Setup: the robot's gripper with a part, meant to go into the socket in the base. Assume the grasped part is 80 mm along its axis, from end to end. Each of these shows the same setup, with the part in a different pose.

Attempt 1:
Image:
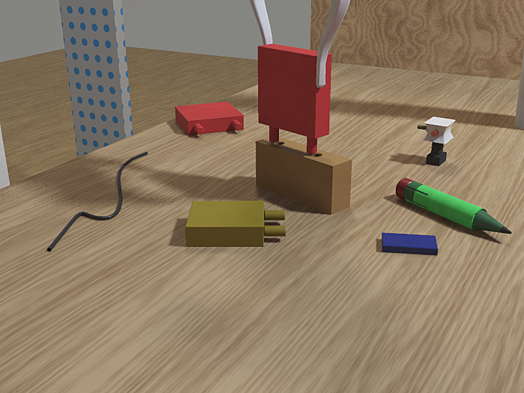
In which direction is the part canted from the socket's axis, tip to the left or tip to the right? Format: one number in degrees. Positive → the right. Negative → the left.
0
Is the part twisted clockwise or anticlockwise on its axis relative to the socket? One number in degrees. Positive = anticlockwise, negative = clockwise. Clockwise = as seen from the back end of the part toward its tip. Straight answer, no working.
1
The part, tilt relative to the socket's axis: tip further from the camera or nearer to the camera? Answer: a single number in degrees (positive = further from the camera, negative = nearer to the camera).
0
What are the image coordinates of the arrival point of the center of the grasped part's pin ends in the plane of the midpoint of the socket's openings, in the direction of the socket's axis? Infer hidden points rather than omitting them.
(292, 148)

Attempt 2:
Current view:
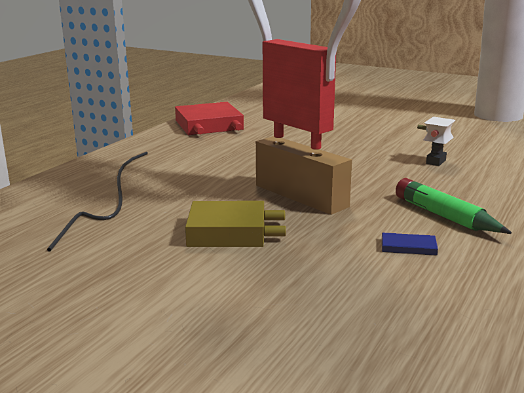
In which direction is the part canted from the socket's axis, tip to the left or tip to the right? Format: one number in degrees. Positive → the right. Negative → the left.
0
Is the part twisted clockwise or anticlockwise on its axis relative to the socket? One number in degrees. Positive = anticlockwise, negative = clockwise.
0
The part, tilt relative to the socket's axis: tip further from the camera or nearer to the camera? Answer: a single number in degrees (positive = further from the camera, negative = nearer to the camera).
0
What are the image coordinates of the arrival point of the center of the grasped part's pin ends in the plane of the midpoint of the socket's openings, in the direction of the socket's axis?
(296, 148)

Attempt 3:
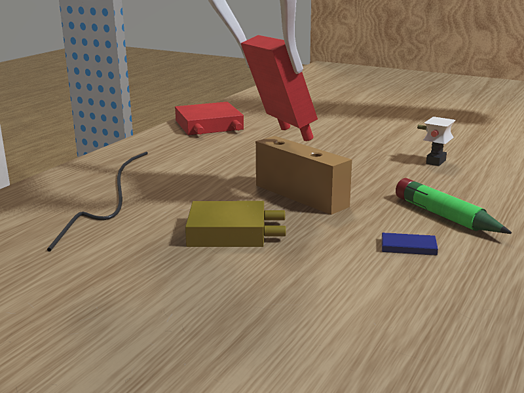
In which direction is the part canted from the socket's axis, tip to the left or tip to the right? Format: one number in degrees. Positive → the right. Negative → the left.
19
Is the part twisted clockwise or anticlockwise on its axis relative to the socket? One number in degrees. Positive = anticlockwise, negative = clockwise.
-19
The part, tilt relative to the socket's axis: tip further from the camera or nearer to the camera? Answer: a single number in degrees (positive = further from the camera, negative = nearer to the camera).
5
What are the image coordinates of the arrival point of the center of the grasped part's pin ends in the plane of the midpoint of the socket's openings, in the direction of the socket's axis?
(296, 148)

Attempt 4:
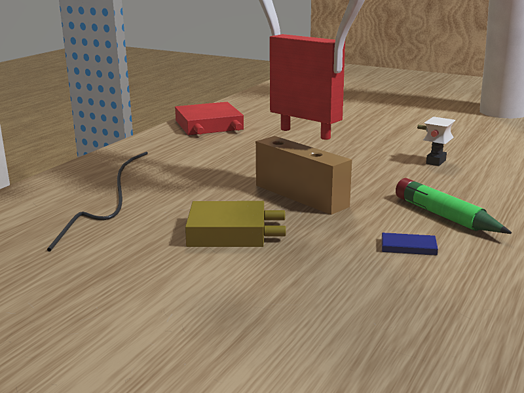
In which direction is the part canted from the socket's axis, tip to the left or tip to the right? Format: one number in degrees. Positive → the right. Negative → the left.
0
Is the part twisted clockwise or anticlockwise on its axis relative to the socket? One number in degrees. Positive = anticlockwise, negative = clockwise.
6
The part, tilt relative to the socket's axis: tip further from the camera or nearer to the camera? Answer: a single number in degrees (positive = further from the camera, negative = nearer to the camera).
-1
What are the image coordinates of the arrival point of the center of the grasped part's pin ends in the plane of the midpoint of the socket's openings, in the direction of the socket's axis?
(305, 142)

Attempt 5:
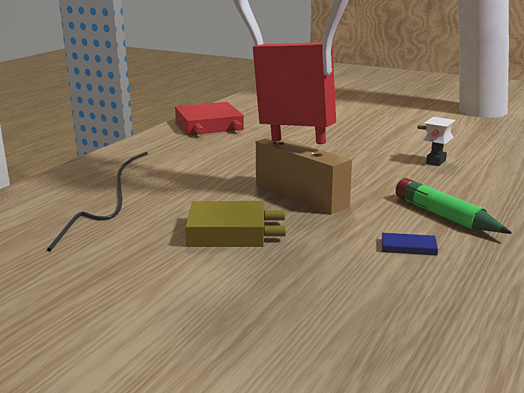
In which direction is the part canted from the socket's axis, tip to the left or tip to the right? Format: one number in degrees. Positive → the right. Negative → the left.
5
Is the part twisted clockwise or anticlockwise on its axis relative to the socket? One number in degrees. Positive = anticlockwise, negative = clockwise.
14
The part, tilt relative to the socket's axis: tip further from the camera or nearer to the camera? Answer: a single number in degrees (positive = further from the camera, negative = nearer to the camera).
-4
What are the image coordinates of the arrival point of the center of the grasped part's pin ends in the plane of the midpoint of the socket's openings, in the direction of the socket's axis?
(298, 146)

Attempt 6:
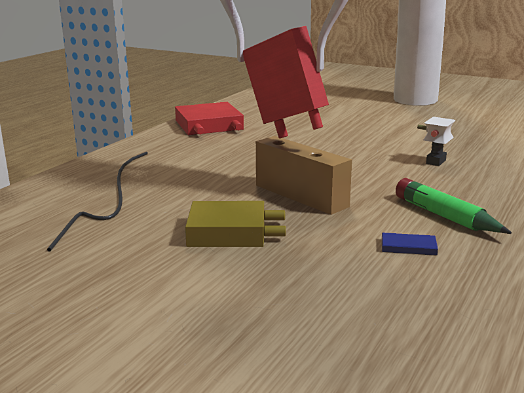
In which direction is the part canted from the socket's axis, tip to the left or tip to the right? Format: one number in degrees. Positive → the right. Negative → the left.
17
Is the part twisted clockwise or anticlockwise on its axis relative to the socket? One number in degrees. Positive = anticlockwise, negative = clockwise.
0
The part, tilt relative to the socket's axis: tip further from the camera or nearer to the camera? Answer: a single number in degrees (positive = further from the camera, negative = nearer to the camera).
-15
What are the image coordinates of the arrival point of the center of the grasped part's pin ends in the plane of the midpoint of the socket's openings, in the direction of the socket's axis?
(300, 147)

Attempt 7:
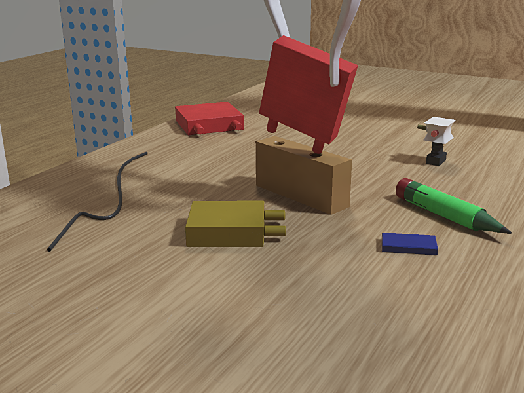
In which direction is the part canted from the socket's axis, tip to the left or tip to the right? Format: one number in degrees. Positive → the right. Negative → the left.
-11
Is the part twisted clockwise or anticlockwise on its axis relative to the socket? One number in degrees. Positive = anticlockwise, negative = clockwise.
20
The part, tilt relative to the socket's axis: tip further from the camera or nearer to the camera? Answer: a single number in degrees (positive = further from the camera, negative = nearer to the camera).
16
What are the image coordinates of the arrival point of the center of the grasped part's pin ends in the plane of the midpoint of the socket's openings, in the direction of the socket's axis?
(293, 149)

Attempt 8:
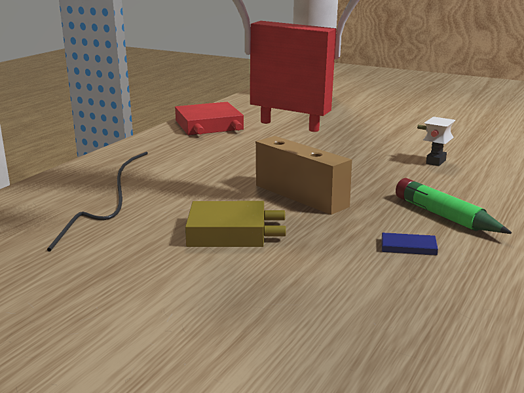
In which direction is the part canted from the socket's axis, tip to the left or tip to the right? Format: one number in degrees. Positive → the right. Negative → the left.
-1
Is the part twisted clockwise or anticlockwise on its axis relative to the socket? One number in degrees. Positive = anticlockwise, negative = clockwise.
20
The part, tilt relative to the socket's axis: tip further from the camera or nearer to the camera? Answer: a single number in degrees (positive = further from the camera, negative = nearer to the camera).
2
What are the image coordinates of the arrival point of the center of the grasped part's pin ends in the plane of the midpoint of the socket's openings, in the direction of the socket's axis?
(289, 151)
